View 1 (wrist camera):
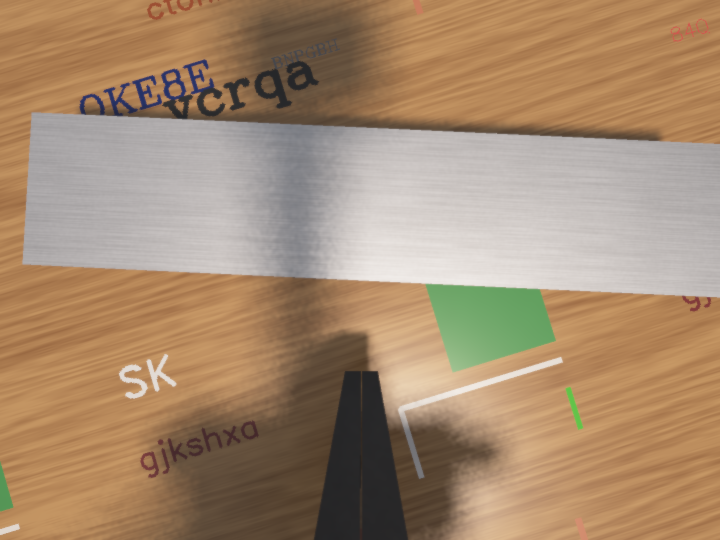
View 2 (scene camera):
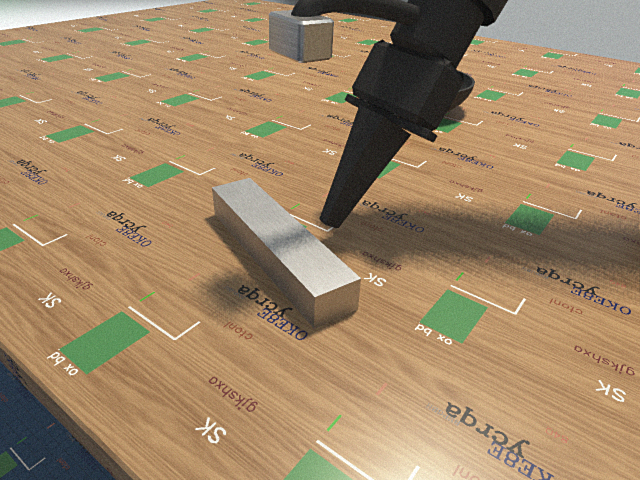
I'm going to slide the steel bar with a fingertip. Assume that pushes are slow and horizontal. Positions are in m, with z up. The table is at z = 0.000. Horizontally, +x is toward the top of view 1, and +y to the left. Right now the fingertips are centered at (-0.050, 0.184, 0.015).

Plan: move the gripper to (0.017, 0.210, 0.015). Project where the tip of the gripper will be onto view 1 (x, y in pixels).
(262, 131)

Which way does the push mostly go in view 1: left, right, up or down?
up

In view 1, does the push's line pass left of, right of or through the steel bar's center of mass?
Left of it

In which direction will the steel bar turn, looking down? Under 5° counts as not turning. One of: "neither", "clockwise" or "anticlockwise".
clockwise
